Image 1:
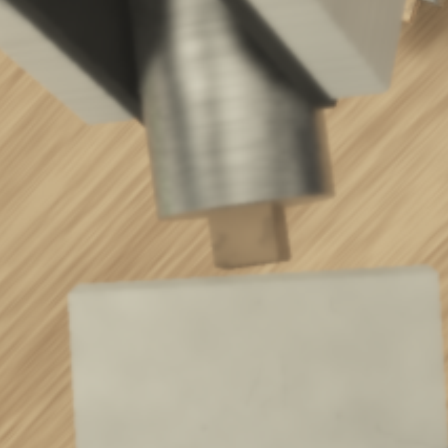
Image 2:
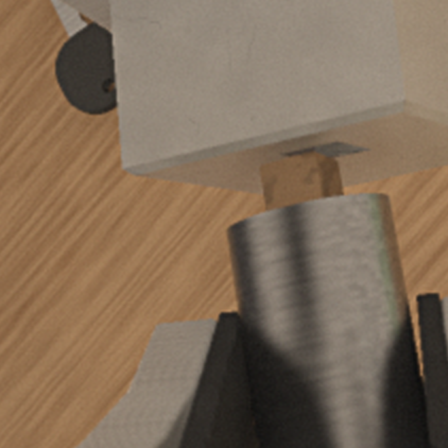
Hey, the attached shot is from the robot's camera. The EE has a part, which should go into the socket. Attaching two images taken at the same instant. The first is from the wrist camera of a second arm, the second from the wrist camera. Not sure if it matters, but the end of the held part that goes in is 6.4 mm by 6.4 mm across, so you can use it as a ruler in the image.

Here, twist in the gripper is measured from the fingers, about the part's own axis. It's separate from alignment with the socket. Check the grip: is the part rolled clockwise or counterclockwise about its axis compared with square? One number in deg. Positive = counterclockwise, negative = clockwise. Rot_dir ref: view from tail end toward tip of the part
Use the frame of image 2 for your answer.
+19
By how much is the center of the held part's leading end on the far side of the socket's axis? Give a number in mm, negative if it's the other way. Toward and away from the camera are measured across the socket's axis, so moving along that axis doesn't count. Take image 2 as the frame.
-2
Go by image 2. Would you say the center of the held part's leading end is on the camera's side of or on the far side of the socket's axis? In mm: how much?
camera's side, 2 mm
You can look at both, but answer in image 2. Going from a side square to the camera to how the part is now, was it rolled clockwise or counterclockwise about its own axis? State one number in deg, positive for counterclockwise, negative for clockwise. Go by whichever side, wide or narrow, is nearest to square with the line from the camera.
+22
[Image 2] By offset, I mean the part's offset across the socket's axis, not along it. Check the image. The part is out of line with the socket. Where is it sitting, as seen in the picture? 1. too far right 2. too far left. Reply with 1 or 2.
2
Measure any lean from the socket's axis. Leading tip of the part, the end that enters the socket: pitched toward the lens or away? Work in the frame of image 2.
Away
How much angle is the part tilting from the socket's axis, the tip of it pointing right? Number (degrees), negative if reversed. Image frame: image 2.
-3
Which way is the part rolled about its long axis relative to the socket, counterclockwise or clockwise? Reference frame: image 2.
clockwise
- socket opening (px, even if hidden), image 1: (241, 278)
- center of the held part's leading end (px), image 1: (253, 264)
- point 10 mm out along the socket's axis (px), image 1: (235, 181)
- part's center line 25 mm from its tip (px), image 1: (221, 17)
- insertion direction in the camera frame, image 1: [0.06, 1.00, -0.02]
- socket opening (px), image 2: (326, 152)
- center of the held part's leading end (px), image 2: (299, 162)
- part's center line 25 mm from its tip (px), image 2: (337, 399)
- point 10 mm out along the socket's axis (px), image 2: (336, 243)
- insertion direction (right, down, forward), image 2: [-0.12, -0.97, 0.20]
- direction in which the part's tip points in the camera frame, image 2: [-0.19, -0.95, 0.24]
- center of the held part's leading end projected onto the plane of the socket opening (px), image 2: (298, 151)
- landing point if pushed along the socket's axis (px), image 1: (254, 276)
